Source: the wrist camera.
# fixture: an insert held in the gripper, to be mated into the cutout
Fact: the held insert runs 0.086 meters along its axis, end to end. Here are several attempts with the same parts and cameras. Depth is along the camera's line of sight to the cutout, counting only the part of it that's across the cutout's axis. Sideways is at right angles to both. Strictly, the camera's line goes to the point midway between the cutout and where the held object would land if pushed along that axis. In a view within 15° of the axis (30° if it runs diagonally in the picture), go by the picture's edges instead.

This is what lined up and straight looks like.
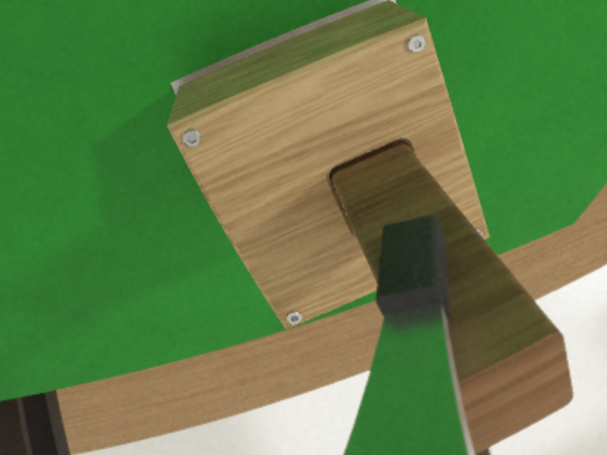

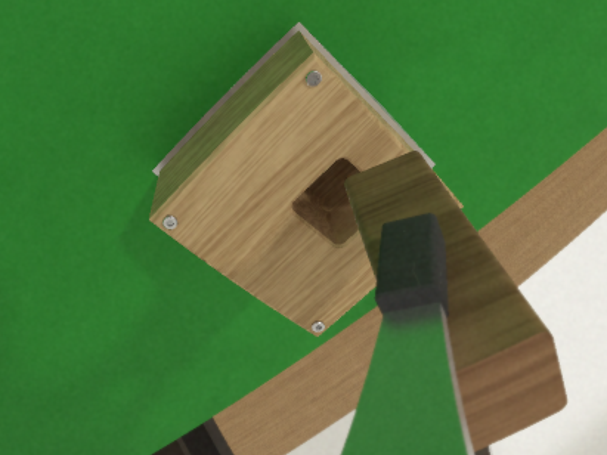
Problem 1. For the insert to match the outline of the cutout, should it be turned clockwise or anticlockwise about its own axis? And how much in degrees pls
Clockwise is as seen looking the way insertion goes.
anticlockwise, 22°

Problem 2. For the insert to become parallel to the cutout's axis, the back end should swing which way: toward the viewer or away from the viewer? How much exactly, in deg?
away, 4°

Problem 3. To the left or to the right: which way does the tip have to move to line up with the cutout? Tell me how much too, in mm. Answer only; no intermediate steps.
left, 16.4 mm

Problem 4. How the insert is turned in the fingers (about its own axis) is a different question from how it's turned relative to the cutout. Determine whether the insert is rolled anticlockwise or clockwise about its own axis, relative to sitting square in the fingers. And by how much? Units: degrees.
0°
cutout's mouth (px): [341, 204]

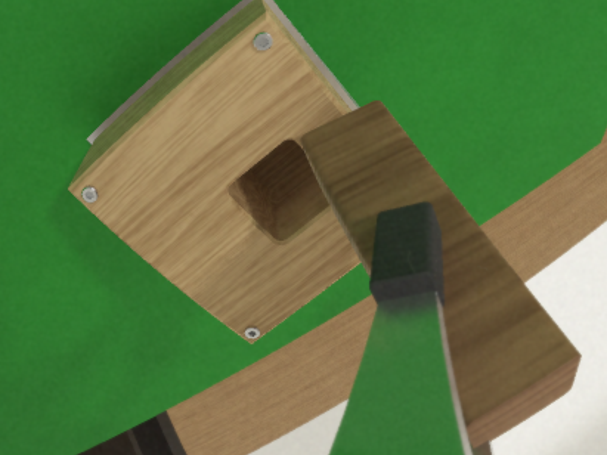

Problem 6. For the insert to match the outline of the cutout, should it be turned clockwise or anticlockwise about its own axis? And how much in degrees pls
anticlockwise, 17°

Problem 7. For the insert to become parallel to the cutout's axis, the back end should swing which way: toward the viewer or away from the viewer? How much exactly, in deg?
toward, 18°

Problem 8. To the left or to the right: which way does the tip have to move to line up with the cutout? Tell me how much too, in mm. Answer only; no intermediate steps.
left, 22.9 mm

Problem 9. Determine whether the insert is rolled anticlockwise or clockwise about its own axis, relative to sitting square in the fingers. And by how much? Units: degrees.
anticlockwise, 1°
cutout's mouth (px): [285, 194]

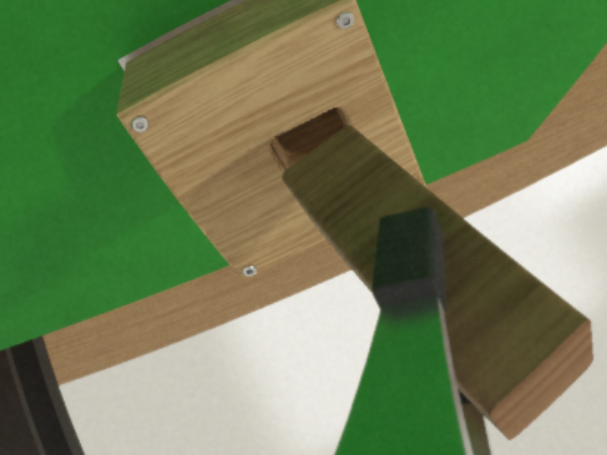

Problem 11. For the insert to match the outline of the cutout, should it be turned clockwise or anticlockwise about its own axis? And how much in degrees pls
clockwise, 3°

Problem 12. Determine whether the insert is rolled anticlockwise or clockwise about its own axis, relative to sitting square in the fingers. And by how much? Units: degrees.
anticlockwise, 9°
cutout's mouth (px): [319, 153]

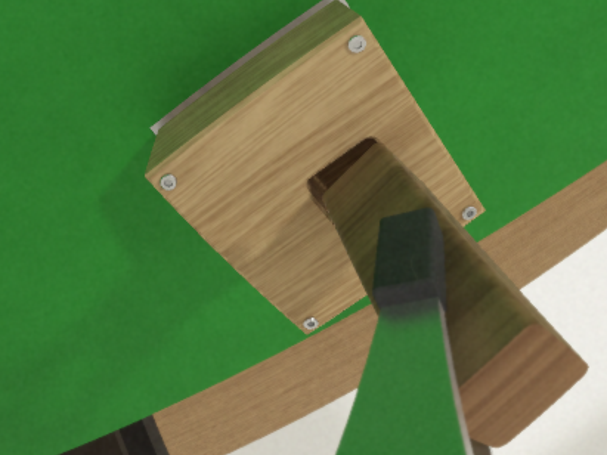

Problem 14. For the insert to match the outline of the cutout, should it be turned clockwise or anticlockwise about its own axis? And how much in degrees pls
clockwise, 9°

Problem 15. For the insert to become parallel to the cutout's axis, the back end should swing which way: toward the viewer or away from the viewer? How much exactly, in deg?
0°

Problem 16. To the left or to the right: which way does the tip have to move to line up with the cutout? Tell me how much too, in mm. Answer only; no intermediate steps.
left, 3.7 mm

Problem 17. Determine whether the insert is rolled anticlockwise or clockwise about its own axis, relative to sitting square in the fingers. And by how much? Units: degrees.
anticlockwise, 22°
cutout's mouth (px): [360, 189]

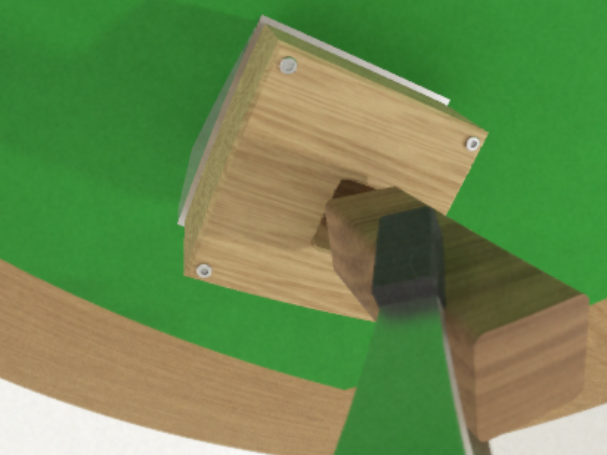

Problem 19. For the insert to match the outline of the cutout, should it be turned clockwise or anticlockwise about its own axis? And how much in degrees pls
clockwise, 29°

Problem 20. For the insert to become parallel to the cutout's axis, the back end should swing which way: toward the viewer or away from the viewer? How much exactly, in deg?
away, 7°

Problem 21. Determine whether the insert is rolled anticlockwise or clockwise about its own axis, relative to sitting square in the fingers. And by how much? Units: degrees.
clockwise, 18°
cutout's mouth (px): [360, 223]

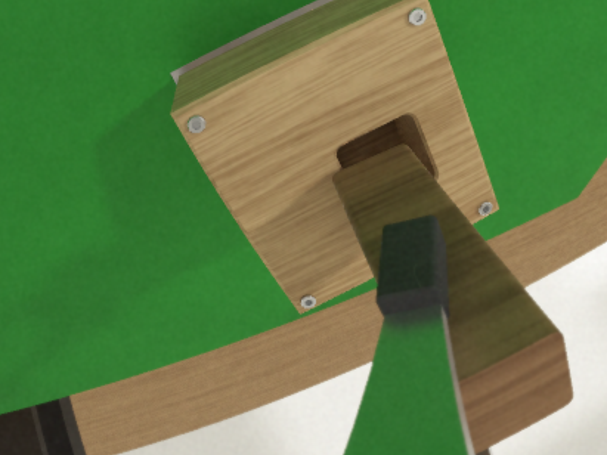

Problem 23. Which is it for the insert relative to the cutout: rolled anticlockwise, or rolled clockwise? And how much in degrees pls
clockwise, 3°

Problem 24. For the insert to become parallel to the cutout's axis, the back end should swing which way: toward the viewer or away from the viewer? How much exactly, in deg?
away, 1°

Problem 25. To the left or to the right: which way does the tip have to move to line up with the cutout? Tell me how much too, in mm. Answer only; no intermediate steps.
right, 6.2 mm

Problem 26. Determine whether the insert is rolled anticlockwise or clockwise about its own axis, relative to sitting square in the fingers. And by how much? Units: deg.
0°
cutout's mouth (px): [388, 166]

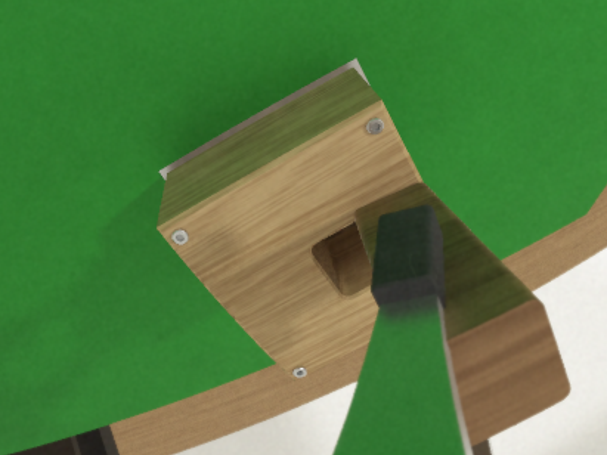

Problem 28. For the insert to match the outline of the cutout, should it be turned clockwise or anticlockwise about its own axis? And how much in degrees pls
anticlockwise, 6°

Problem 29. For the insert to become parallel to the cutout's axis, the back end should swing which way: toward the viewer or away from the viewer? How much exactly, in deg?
away, 15°

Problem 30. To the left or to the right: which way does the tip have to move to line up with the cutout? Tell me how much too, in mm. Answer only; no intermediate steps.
left, 16.0 mm

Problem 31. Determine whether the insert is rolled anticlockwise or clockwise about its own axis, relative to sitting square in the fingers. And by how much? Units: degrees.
0°
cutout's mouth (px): [361, 257]
